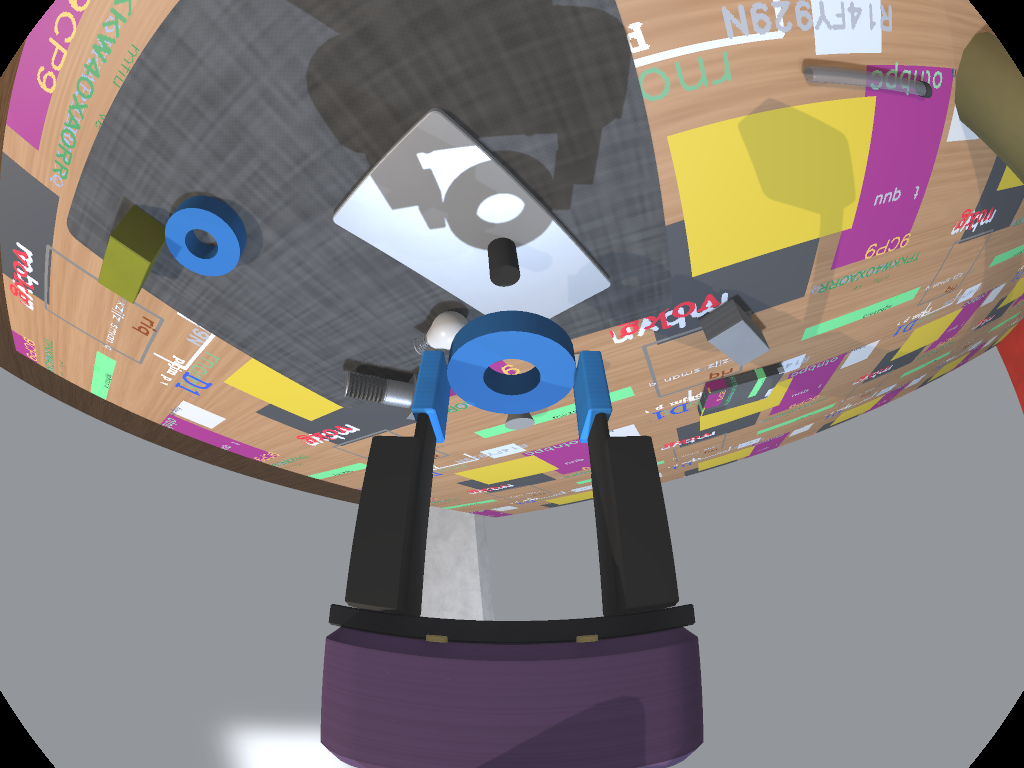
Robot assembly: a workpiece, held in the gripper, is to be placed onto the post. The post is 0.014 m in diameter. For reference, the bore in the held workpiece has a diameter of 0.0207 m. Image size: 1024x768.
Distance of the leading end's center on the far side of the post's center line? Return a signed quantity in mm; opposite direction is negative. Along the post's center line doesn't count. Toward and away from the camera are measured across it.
-4.9
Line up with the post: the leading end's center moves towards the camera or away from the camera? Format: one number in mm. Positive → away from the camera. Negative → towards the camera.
4.9
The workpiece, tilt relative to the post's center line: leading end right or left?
right
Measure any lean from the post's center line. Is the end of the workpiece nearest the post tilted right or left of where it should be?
right
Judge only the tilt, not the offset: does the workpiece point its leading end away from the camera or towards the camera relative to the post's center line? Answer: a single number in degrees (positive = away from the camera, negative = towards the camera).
10
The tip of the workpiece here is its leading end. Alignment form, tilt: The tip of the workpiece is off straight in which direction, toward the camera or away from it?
The tip is off straight by 10° away from the camera.
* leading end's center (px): [511, 357]
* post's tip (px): [505, 276]
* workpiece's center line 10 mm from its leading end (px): [511, 377]
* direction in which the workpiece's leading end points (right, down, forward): [0.00, -0.79, 0.62]
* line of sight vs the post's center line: 45 deg
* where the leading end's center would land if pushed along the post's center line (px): [501, 269]
